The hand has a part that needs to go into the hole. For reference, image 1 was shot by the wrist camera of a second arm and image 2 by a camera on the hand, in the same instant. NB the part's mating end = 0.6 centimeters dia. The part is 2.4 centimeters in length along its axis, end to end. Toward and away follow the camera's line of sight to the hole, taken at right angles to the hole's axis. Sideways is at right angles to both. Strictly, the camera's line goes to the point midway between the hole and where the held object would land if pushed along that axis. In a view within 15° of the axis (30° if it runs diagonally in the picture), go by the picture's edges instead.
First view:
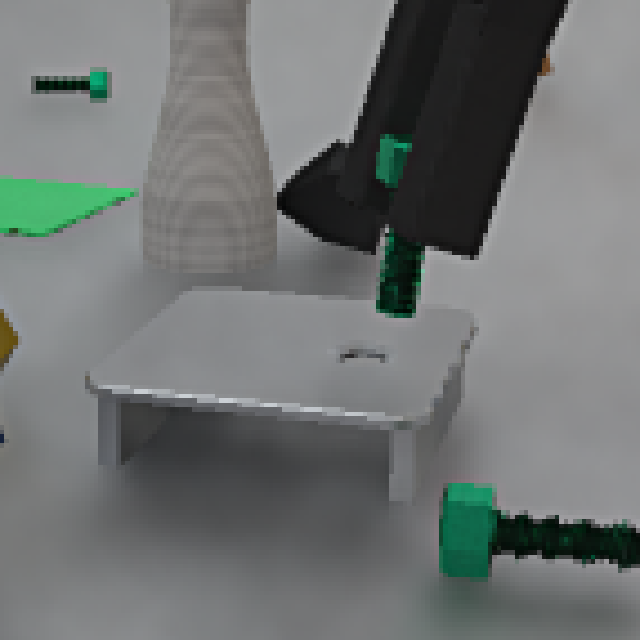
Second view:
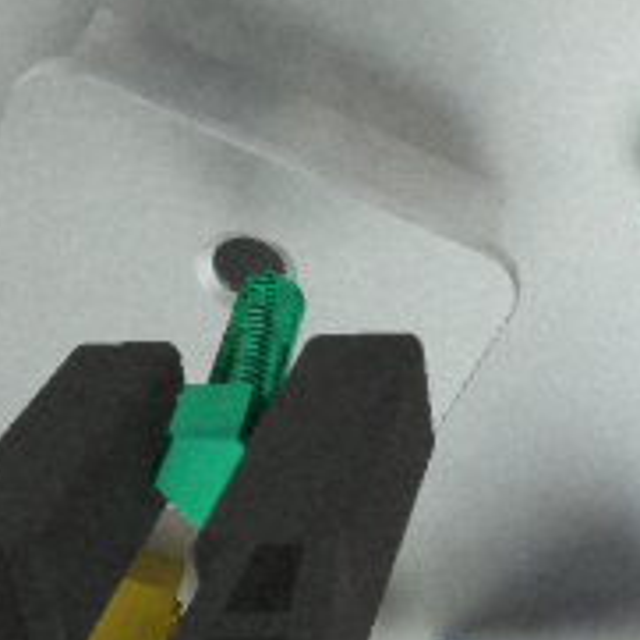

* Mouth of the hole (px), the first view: (363, 353)
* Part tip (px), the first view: (395, 311)
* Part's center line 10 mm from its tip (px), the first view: (405, 241)
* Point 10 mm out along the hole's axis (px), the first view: (365, 284)
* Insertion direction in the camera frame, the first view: [-0.01, 0.98, 0.21]
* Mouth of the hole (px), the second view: (246, 273)
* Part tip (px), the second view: (272, 300)
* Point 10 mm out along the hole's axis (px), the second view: (222, 348)
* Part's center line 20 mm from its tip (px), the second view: (225, 448)
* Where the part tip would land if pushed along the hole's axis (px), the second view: (289, 246)
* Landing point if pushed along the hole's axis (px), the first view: (394, 361)
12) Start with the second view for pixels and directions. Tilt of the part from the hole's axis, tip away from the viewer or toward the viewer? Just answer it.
Away
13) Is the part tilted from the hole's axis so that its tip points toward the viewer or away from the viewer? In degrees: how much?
Away, 6.8°
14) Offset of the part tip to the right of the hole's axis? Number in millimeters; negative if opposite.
2.9
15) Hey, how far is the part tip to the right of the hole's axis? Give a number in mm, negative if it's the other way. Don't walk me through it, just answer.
2.9
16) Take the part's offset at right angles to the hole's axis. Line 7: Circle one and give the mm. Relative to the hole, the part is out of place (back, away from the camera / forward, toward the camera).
Forward, toward the camera, 4.5 mm
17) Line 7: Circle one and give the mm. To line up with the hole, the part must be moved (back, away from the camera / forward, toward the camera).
Back, away from the camera, 4.5 mm
